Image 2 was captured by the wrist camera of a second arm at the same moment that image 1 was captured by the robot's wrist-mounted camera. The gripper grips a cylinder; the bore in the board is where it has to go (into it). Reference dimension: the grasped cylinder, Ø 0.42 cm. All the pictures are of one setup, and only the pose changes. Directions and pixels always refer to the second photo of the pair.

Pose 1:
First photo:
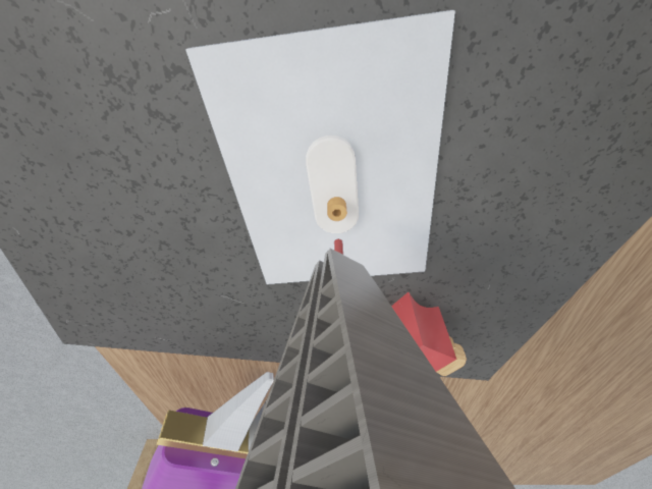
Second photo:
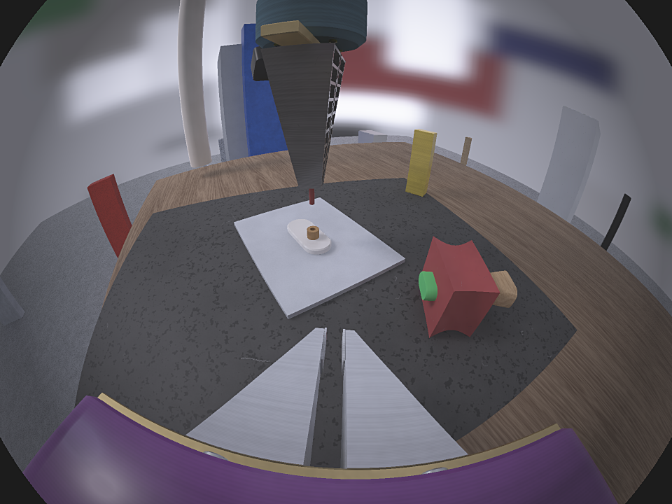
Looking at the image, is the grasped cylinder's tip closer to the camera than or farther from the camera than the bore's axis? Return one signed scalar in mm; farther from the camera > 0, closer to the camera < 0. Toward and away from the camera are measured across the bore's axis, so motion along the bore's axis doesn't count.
0.0

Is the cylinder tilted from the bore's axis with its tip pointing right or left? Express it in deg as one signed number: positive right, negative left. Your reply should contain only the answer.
0.0

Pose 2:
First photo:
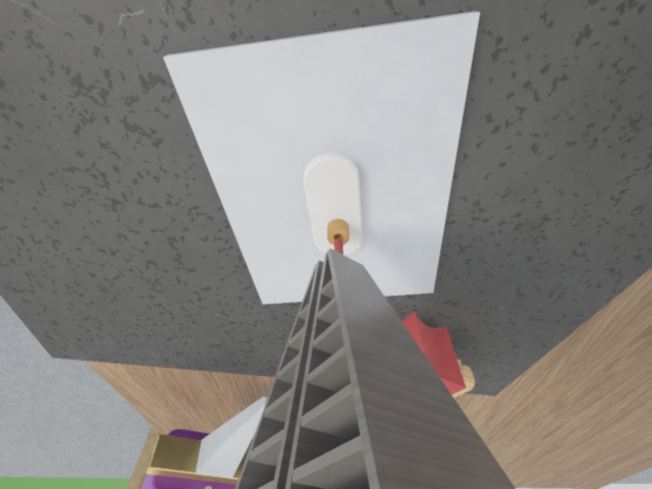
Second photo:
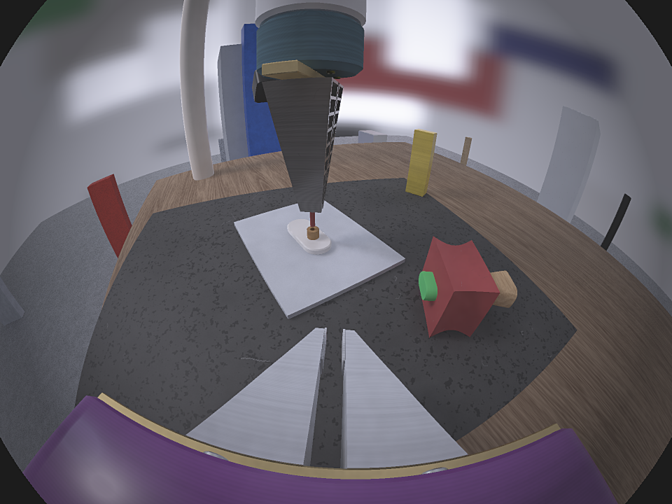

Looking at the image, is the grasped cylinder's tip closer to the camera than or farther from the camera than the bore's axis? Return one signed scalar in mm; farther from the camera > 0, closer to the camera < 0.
0.0

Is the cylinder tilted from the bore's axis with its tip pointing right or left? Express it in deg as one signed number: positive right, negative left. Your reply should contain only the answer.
+0.2

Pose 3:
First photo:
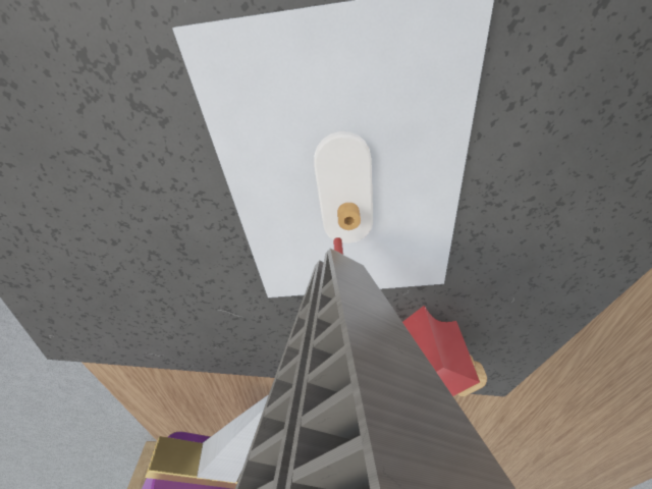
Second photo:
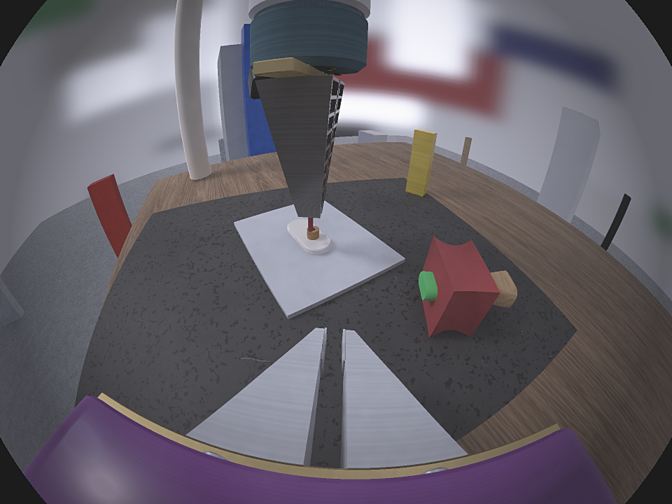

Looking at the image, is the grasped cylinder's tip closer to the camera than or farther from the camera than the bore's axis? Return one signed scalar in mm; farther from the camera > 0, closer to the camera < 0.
-8.9

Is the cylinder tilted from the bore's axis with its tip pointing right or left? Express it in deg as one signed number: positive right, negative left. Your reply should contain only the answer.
-2.5

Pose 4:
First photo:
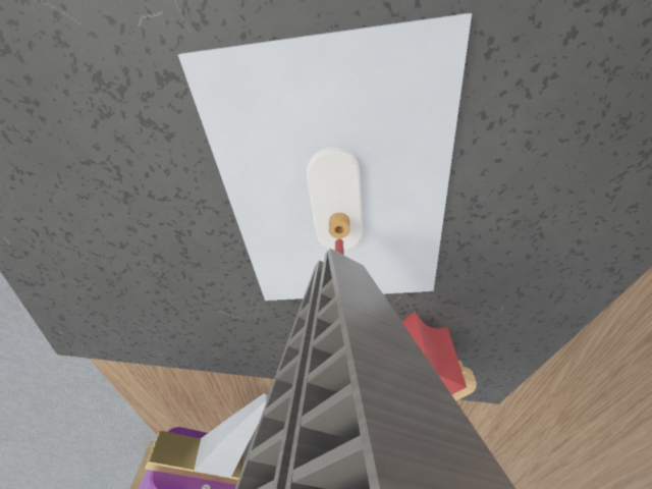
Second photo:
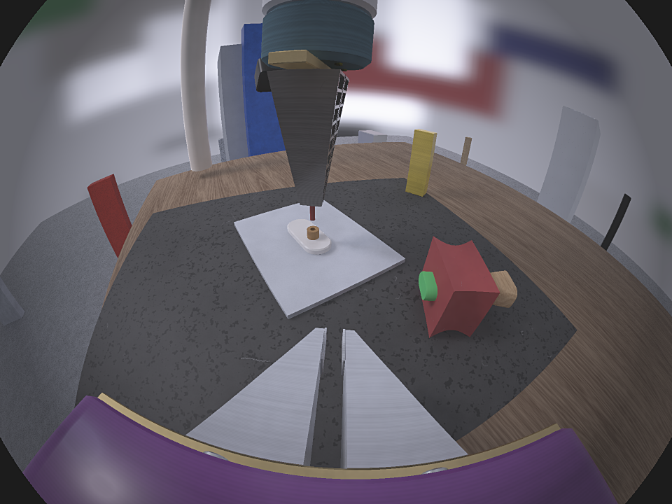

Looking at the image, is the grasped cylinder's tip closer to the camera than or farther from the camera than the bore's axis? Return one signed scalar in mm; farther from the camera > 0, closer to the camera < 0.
-0.2

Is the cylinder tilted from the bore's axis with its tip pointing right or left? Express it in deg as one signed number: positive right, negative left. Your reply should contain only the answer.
-0.2

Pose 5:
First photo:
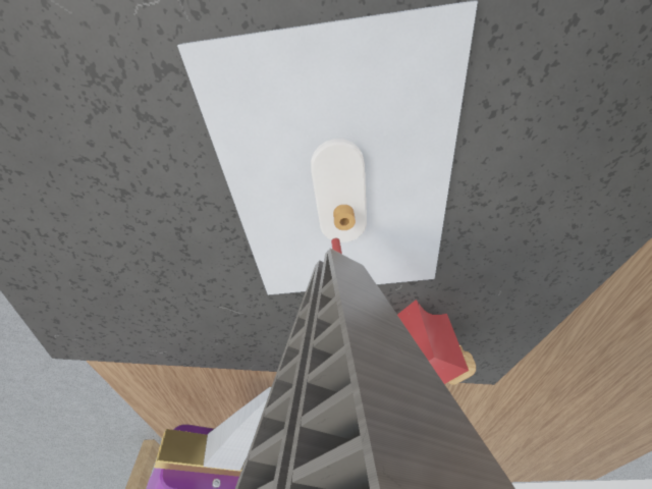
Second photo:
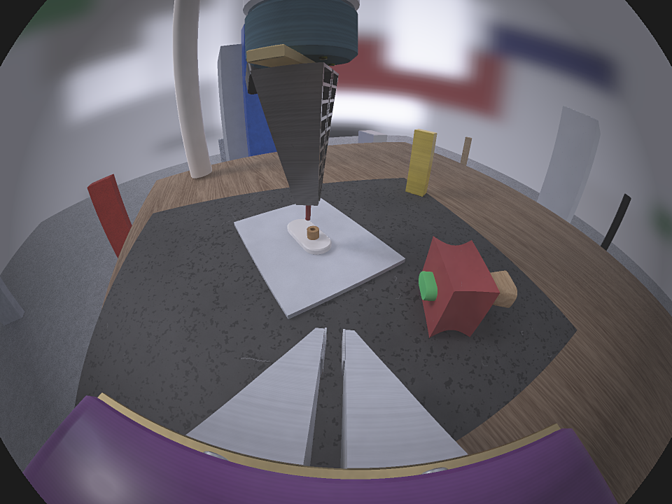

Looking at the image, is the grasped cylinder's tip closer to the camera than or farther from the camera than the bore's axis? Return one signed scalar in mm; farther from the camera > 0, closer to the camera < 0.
-3.6

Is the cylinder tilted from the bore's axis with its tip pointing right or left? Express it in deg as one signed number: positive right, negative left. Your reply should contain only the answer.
-3.8

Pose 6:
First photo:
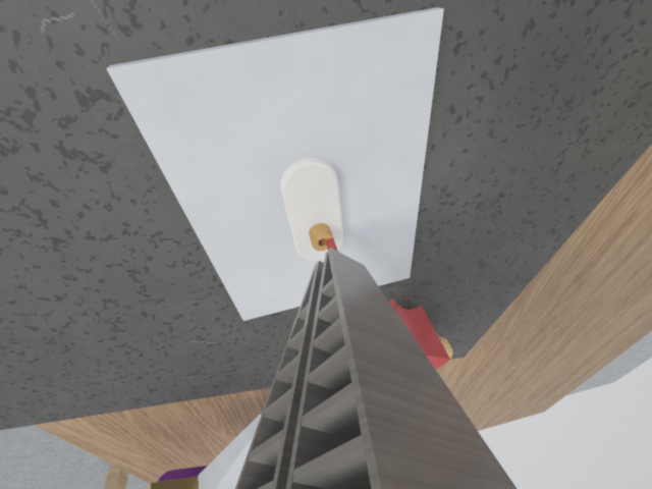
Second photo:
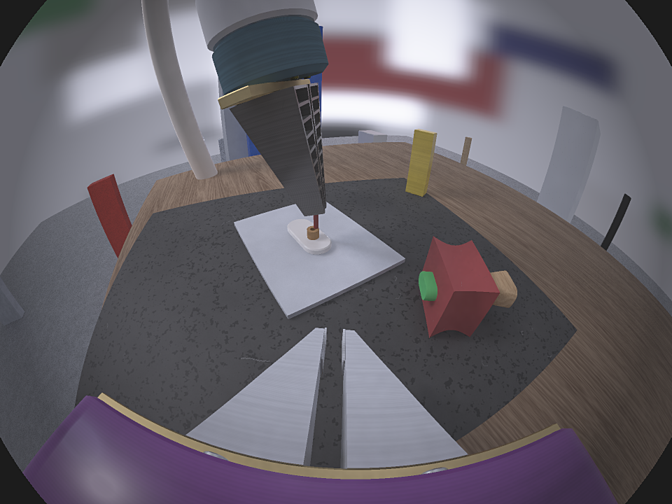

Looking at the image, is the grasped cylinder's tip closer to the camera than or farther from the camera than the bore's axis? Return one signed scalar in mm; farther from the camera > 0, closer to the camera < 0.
+1.4

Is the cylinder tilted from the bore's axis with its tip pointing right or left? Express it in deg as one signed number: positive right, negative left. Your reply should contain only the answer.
0.0
